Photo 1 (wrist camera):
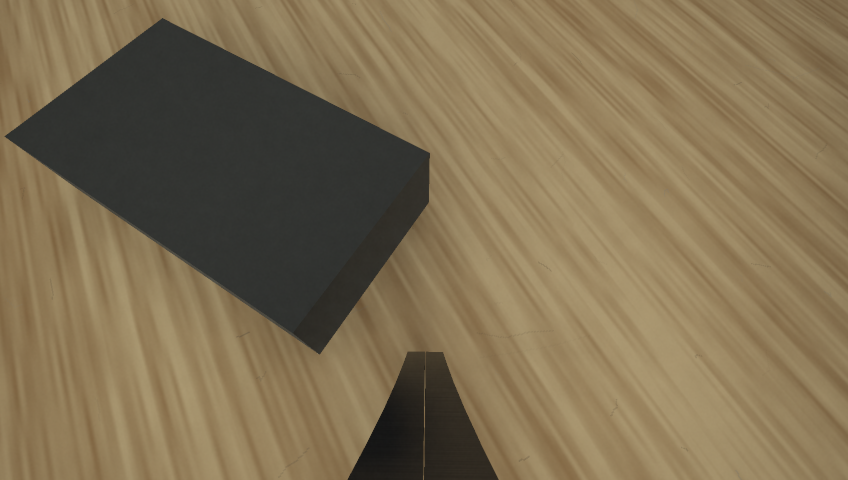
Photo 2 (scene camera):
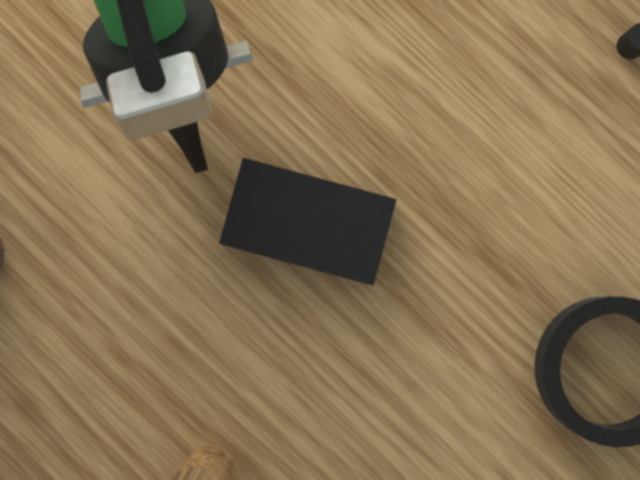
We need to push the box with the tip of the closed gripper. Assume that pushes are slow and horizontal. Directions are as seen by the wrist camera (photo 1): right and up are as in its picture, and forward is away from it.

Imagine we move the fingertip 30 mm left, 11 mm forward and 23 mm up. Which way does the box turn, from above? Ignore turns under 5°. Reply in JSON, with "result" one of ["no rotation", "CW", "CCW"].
{"result": "no rotation"}

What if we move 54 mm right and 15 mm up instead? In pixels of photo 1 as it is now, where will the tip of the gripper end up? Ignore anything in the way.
(626, 317)

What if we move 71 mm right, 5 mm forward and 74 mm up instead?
(680, 98)
